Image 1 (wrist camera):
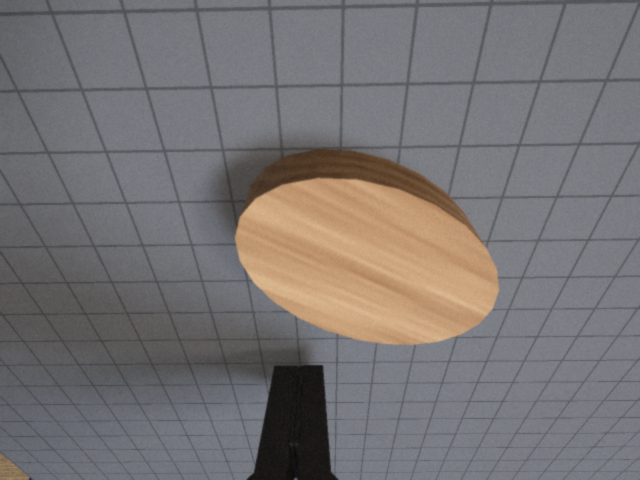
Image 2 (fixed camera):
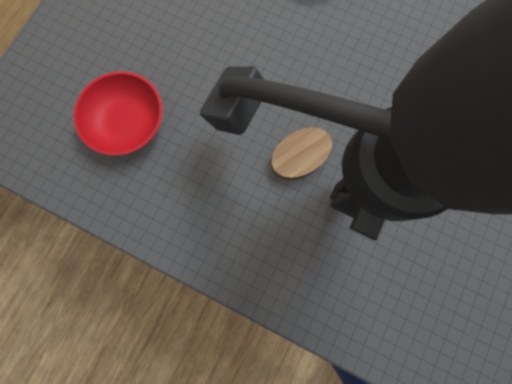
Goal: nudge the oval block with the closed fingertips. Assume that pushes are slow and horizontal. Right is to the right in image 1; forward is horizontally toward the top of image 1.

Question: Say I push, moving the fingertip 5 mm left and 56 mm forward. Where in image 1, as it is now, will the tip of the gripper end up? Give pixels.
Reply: (272, 264)

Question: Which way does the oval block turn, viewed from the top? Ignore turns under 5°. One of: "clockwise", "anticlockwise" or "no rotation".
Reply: clockwise
